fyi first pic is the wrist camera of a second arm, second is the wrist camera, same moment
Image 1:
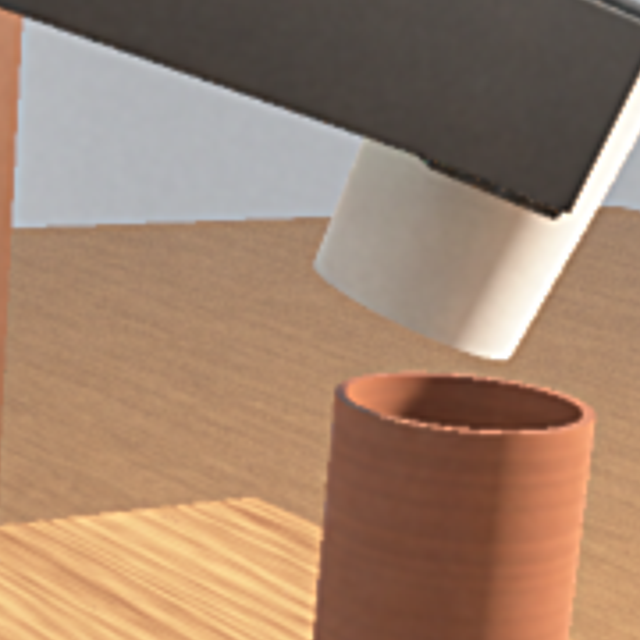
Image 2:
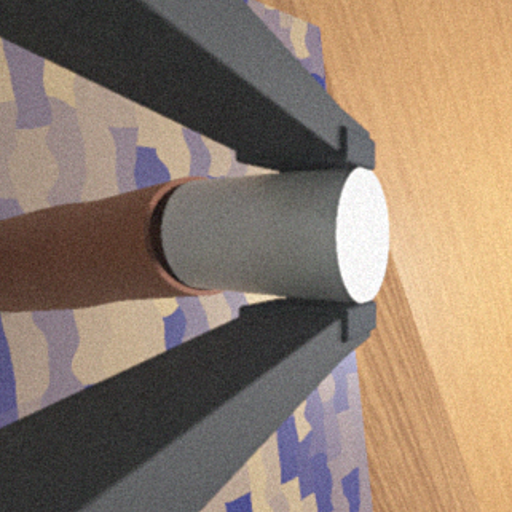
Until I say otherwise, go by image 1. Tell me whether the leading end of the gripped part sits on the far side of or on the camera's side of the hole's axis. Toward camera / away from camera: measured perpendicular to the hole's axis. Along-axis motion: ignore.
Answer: Camera's side
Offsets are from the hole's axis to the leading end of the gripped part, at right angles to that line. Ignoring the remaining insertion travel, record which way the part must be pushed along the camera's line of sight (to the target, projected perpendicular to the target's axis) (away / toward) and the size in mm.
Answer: Away, 3.3 mm
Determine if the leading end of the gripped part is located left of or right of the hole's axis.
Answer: Left
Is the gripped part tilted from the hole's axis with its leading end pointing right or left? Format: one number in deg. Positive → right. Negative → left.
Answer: -20
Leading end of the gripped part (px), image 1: (411, 309)
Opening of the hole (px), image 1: (464, 401)
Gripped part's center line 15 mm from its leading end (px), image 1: (466, 196)
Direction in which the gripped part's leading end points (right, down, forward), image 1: [-0.40, 0.87, 0.28]
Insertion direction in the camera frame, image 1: [-0.07, 0.96, 0.27]
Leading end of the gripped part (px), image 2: (202, 234)
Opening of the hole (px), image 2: (204, 236)
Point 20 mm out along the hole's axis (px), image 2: (253, 228)
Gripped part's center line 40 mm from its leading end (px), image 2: (357, 235)
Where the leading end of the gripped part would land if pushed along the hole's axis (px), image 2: (175, 238)
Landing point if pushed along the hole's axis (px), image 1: (402, 401)
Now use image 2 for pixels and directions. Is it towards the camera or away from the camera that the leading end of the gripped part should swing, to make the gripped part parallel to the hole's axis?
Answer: Away
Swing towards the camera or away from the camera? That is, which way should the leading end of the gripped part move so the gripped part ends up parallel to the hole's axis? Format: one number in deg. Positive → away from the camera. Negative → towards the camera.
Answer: +18
